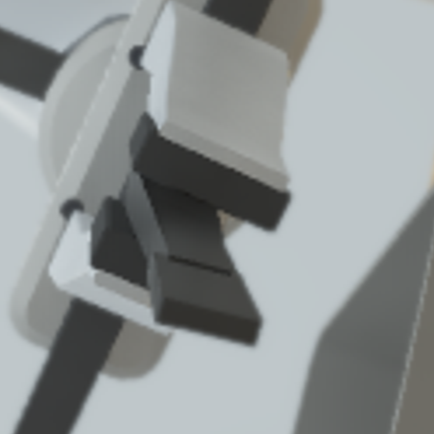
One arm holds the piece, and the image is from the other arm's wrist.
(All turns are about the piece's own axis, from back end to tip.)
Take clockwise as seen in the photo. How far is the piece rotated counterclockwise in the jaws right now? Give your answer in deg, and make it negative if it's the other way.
10
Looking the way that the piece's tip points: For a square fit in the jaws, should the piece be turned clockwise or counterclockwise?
Counterclockwise
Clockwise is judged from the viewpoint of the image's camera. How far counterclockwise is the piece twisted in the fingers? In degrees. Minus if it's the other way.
10
